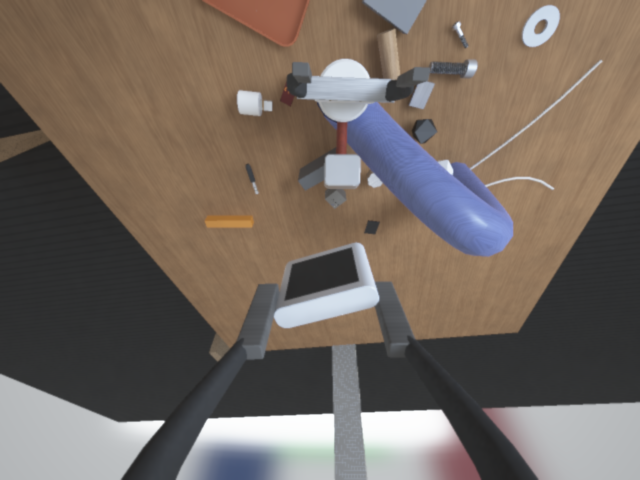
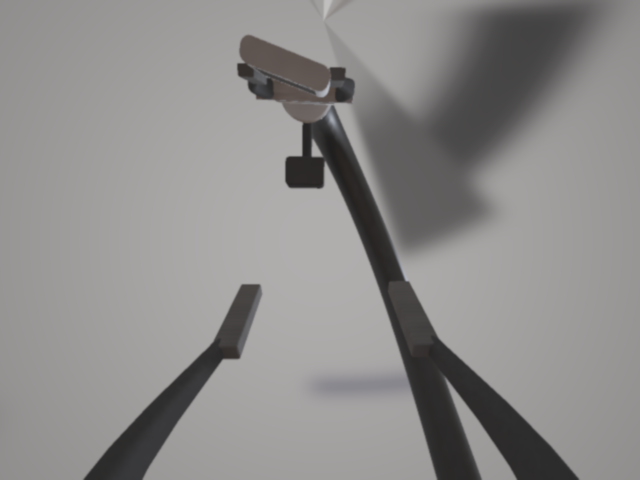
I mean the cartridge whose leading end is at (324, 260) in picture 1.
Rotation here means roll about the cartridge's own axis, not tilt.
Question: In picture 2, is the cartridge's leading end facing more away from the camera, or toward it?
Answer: toward

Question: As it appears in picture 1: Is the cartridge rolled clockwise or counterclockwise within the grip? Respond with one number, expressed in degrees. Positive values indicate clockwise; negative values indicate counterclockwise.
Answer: -17

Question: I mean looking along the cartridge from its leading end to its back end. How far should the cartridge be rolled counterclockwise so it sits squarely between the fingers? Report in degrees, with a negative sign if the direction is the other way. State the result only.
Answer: 17

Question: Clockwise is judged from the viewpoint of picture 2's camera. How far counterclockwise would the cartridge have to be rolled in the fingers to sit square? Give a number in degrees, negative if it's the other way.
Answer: 17
